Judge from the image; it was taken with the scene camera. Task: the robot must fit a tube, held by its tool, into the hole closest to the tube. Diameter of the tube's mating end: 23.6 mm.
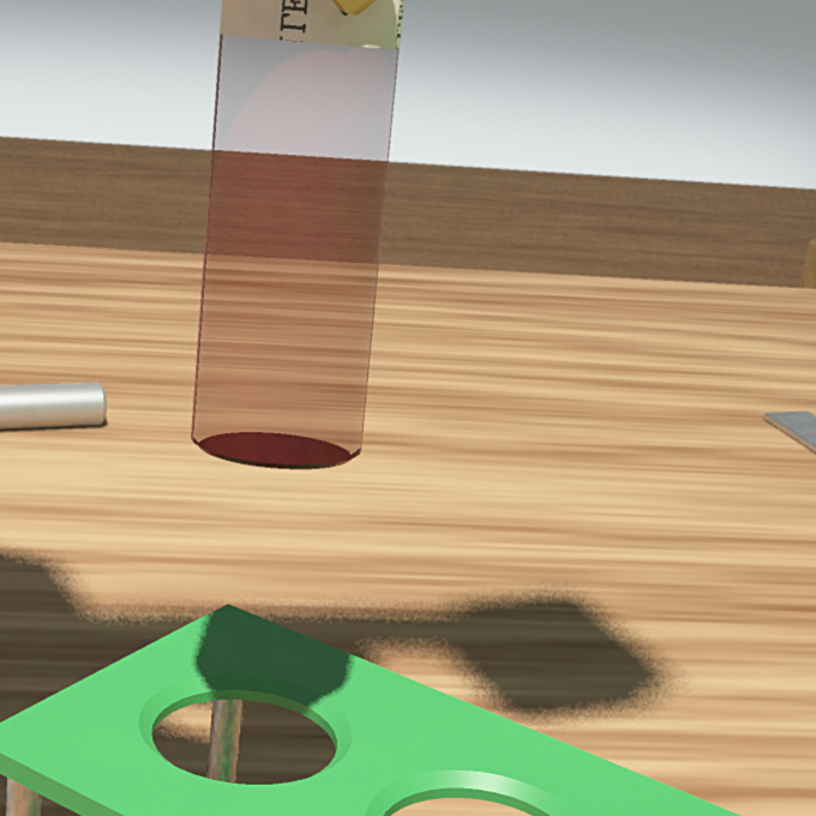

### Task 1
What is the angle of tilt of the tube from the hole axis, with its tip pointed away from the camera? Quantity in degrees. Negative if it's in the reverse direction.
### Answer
-8
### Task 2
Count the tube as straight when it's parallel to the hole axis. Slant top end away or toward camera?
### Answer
toward
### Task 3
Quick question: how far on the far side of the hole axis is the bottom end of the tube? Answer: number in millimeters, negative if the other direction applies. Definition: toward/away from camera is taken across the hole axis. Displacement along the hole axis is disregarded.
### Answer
-1.7
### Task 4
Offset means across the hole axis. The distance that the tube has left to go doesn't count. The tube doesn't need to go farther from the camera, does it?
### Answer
Yes, it does.
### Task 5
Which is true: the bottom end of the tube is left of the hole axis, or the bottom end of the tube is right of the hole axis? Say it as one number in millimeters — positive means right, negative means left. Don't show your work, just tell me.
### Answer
+0.6
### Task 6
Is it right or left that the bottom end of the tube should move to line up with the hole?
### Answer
Left
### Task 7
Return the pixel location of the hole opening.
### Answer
[245, 726]
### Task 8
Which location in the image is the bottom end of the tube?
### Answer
[275, 450]
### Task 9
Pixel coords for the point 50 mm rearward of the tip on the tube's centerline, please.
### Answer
[305, 82]
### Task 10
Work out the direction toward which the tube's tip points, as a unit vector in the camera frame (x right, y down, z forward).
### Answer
[-0.08, 0.97, 0.22]
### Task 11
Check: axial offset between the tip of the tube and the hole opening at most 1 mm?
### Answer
No
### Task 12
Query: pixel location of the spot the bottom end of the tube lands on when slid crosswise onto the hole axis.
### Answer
[271, 445]
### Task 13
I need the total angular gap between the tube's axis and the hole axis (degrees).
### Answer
8°
